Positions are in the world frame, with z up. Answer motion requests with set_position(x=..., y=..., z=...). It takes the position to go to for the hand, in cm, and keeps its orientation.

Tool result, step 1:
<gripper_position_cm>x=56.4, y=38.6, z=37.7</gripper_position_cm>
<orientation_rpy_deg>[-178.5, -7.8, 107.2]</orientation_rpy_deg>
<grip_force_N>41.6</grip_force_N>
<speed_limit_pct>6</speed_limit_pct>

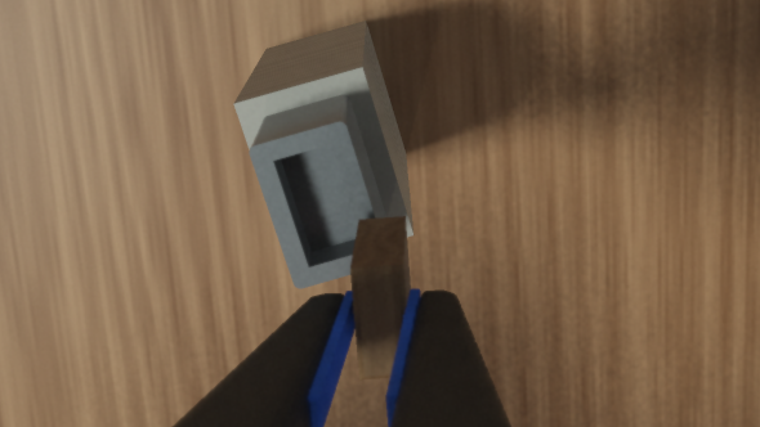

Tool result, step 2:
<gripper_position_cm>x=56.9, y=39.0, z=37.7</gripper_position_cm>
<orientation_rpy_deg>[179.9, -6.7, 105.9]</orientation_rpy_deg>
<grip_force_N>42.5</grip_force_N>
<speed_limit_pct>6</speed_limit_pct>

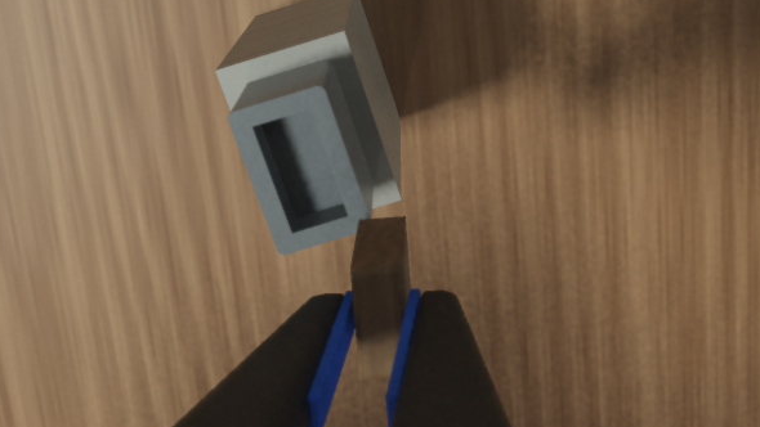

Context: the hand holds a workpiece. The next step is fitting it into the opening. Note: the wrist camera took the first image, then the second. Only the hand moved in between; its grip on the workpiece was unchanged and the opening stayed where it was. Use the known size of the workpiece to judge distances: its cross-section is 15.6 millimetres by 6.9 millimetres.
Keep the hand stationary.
set_position(x=56.9, y=39.0, z=37.7)

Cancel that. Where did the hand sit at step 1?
x=56.4, y=38.6, z=37.7

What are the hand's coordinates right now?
x=56.9, y=39.0, z=37.7
